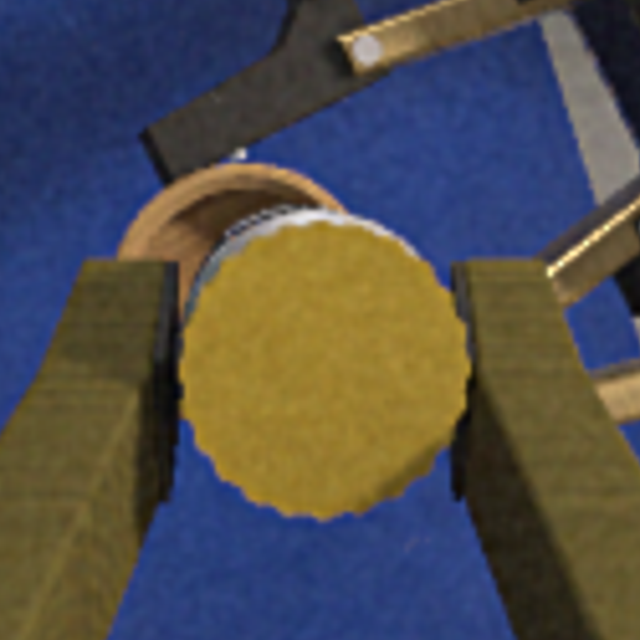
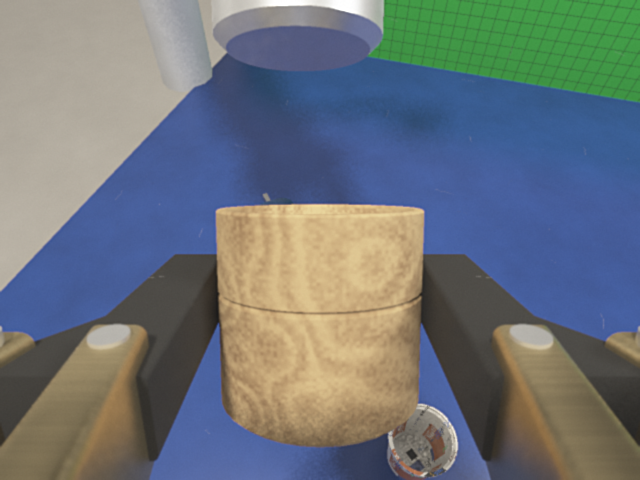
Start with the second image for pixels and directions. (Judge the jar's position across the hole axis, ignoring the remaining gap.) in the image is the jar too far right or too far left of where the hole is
too far left
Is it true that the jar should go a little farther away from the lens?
Yes
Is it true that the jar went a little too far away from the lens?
No
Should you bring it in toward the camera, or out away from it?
Out away from it
